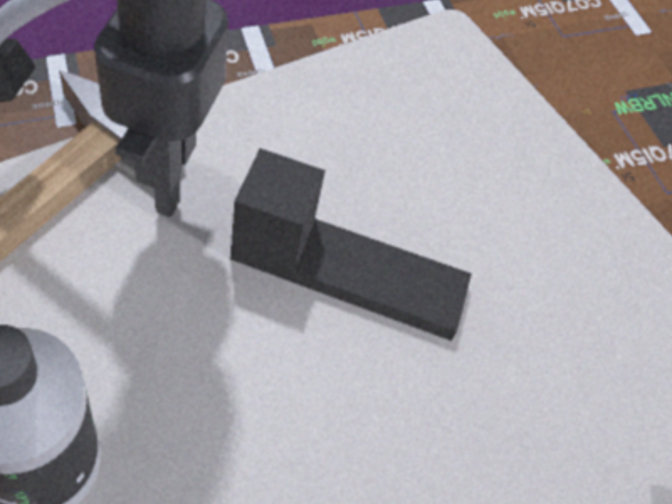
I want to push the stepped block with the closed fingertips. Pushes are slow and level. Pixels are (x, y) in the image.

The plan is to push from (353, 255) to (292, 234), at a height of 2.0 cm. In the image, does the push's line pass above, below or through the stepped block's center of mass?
Through it

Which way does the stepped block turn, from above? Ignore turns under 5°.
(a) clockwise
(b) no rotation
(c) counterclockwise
b
